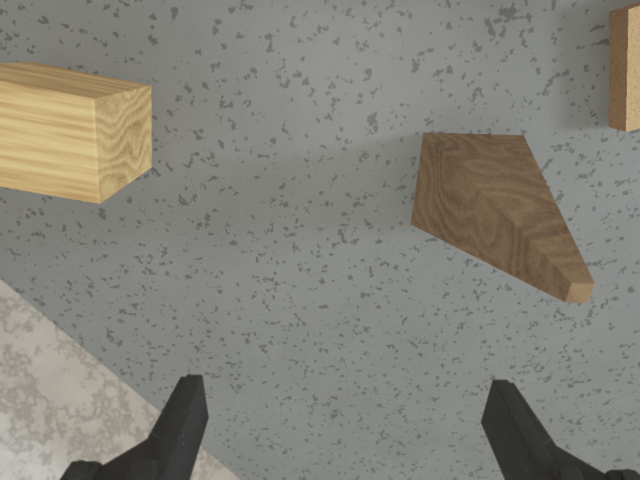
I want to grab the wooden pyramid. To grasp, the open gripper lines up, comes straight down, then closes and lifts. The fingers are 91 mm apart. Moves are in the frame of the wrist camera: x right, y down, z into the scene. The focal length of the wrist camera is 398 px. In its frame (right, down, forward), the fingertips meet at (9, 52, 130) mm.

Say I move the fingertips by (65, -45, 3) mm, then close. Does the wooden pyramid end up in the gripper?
Yes.

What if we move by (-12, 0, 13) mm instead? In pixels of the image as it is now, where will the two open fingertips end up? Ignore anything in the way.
(182, 381) and (435, 386)

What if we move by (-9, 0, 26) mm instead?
(201, 370) and (434, 374)

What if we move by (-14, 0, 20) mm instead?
(184, 375) and (425, 379)

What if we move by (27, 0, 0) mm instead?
(290, 396) and (569, 401)
